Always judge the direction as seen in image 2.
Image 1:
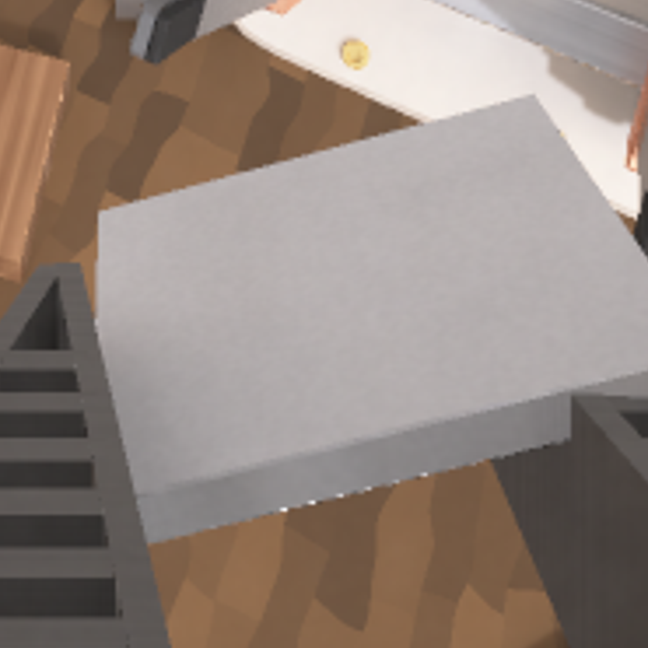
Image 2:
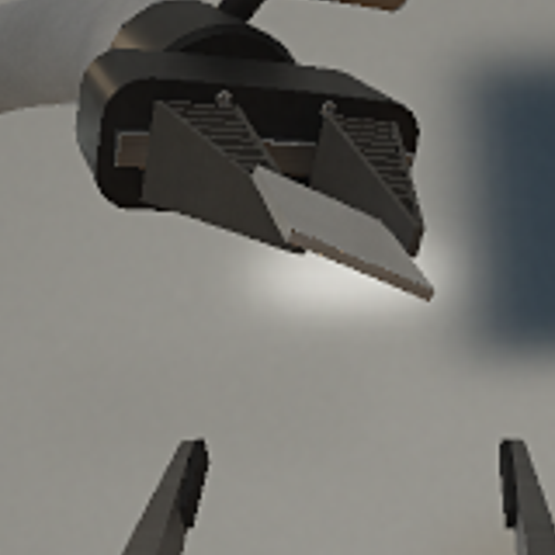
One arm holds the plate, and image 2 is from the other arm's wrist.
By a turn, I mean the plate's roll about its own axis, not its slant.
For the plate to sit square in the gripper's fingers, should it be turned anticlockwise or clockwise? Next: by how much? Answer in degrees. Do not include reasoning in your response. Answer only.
18° anticlockwise

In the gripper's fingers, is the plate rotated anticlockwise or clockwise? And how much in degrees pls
18° clockwise
